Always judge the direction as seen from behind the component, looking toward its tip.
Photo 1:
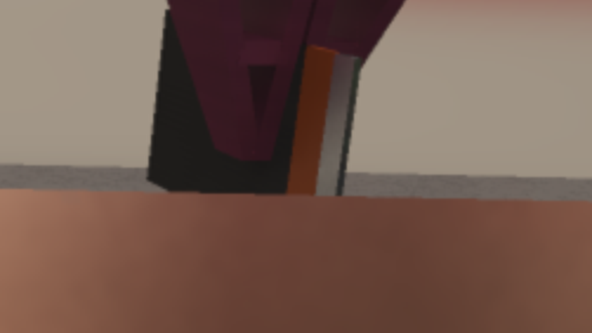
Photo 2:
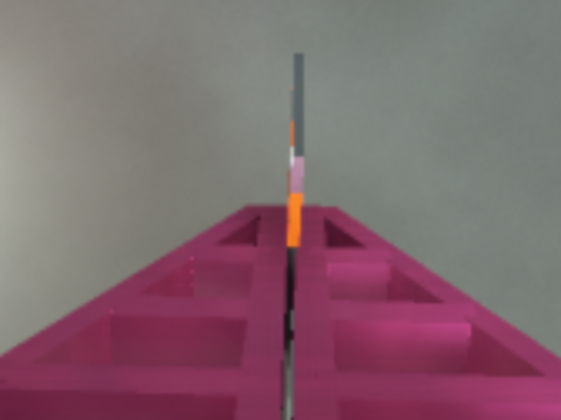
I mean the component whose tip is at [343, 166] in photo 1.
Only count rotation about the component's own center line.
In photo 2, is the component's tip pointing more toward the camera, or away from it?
Toward
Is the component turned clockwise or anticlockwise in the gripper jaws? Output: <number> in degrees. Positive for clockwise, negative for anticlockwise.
0.0
